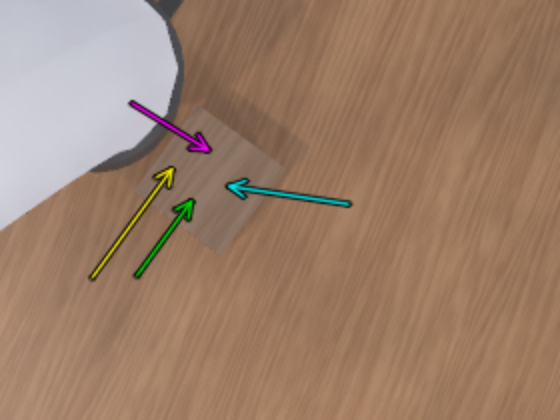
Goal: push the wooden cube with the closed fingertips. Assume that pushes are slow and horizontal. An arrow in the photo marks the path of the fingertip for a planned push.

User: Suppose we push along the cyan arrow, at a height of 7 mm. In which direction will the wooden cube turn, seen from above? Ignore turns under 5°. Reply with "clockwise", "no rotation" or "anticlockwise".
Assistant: no rotation
